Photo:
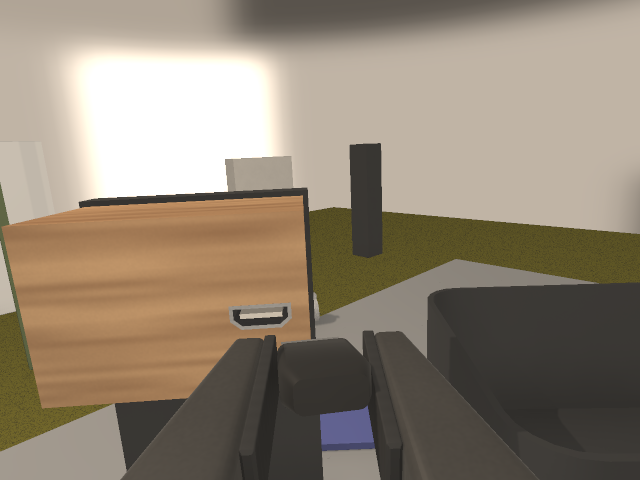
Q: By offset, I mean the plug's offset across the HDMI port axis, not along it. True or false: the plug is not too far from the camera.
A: False
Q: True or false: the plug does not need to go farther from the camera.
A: True
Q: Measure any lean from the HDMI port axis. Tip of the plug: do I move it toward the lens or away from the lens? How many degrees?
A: Toward the lens, 15°
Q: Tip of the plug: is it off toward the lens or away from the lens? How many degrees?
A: Away from the lens, 15°
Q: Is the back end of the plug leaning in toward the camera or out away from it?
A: toward
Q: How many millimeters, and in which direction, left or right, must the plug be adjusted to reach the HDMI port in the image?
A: 13.3 mm, left
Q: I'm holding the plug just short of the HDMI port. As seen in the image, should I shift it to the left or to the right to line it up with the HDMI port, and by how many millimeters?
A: To the left, 13.3 mm
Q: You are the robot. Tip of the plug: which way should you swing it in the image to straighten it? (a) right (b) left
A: a
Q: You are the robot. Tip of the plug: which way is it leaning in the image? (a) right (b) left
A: b
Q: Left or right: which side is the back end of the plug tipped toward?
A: Right
